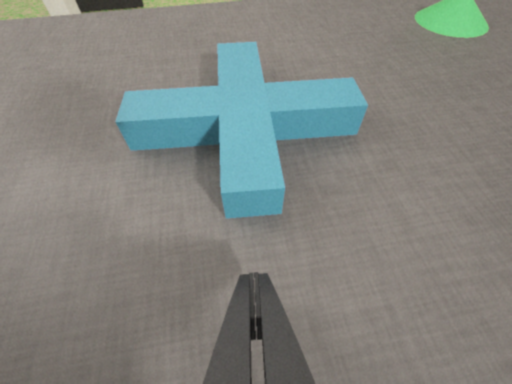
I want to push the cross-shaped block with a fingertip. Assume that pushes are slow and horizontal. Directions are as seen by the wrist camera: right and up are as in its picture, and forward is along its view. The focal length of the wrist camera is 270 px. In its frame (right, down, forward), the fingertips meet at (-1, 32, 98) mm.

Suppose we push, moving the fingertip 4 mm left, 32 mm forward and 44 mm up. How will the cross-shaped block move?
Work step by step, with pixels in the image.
The push goes from (254, 281) to (245, 168).
In the image, it goes mostly up.
The center of mass is at (243, 113). Projected to the push's height, it's at (243, 108).
The push's line passes through the center of mass.
Pushing up, through the center of mass, slides it with almost no turn.
Answer: It slides along with almost no turn.

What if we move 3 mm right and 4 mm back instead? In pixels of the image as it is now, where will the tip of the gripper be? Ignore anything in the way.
(263, 285)

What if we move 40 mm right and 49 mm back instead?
(474, 373)

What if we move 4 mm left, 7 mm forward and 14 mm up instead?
(244, 240)

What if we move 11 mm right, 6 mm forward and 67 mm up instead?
(282, 103)

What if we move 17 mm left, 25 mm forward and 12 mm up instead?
(216, 236)
